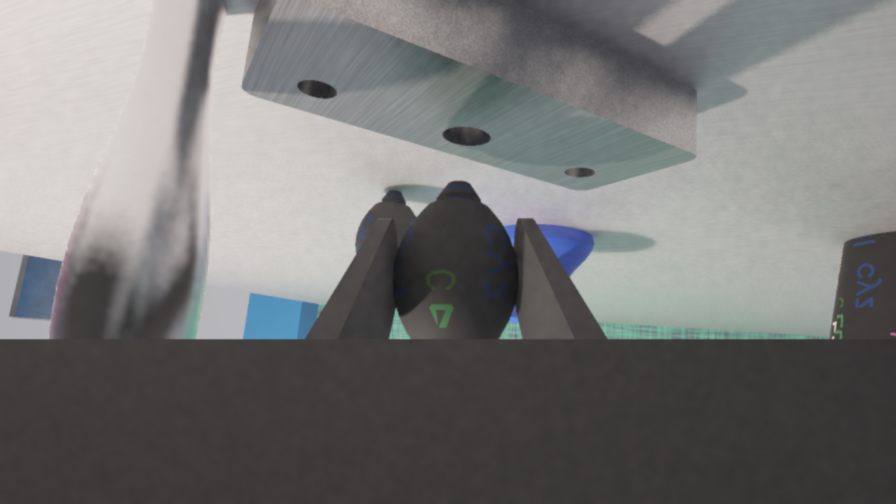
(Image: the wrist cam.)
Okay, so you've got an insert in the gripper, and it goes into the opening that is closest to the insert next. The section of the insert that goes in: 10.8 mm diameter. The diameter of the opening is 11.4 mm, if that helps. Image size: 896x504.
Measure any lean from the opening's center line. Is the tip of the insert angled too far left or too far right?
Too far left
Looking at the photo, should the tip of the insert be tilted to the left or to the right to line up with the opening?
To the right.
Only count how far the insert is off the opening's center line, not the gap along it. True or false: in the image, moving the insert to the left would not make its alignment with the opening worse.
False
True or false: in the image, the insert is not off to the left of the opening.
False
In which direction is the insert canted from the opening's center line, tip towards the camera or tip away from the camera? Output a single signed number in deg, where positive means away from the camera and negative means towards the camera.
6
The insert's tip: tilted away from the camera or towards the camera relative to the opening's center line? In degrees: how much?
away, 6°
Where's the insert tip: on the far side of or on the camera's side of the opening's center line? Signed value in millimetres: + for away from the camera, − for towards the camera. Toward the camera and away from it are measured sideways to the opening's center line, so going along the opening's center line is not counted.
6
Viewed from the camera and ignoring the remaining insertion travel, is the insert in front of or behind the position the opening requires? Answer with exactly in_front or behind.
behind
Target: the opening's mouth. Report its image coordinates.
[466, 136]
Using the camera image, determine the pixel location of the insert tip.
[459, 185]
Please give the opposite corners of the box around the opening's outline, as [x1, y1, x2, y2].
[442, 126, 490, 145]
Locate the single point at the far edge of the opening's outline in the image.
[465, 145]
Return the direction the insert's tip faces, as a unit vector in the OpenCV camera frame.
[0.04, -0.96, 0.28]
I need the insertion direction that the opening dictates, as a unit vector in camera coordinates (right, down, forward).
[0.09, -0.98, 0.17]
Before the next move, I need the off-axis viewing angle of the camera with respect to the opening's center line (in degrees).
68°
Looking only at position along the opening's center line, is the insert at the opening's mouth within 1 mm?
no
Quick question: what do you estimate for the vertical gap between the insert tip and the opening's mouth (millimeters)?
10 mm
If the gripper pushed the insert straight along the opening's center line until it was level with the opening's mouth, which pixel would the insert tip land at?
[462, 146]
